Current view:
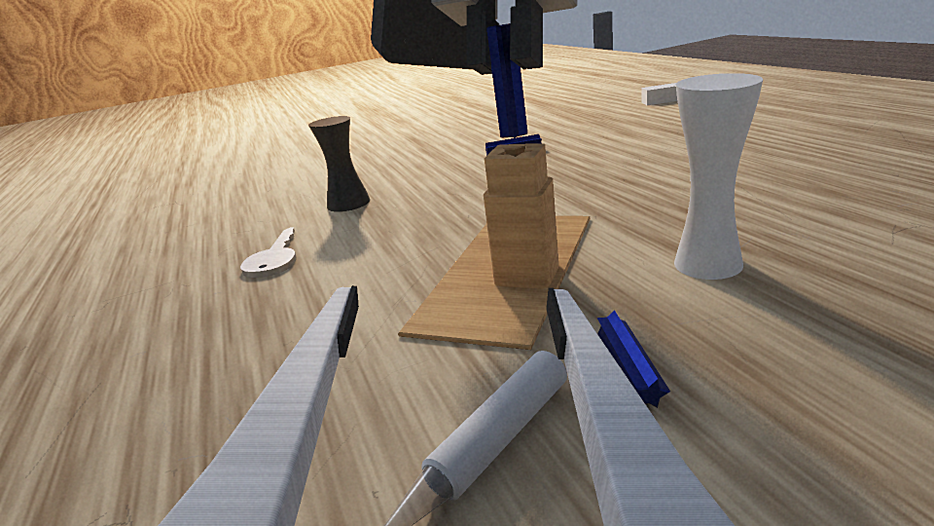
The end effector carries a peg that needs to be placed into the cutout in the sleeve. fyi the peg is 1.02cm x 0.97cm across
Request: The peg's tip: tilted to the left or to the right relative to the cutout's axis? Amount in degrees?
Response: Right, 1°
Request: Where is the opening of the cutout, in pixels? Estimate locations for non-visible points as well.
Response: (515, 151)
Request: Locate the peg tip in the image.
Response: (514, 135)
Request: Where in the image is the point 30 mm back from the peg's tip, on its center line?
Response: (503, 50)
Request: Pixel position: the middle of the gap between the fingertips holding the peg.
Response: (504, 66)
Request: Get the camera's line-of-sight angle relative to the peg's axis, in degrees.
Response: 79°
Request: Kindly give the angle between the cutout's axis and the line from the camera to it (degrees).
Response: 74°
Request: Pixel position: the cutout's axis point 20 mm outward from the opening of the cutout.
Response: (509, 96)
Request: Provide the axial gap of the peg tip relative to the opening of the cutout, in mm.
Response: 6 mm
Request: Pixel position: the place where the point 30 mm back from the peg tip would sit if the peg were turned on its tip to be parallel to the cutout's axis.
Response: (506, 50)
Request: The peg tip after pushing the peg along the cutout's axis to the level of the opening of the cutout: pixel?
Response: (515, 150)
